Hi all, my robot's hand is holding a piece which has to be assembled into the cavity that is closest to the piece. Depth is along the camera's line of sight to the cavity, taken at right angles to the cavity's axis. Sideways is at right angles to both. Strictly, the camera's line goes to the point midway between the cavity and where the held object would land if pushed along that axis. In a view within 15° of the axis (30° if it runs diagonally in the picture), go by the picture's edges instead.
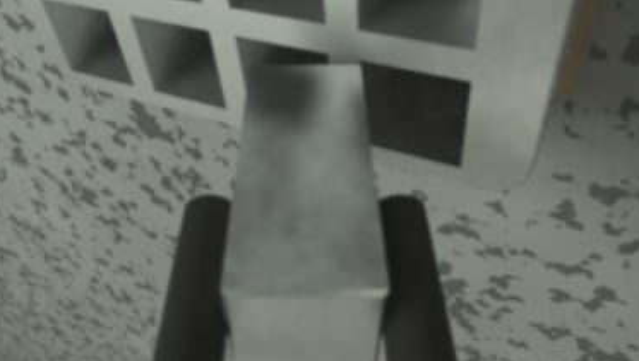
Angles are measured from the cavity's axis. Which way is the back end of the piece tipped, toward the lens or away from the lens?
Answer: Toward the lens
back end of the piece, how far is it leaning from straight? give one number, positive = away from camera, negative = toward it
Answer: -17.5°
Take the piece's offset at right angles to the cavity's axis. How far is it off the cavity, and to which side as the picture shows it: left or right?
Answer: 6.0 mm to the right
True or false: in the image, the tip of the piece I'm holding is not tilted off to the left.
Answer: False
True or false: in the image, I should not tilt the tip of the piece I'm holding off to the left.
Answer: True
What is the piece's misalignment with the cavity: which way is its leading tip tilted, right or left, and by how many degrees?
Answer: Left, 20.2 degrees
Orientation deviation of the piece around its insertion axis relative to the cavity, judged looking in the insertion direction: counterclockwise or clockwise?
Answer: clockwise
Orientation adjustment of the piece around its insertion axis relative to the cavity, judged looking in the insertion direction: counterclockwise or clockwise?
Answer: counterclockwise
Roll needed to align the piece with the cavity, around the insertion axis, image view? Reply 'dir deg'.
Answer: ccw 4.8
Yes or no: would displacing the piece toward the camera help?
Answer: No
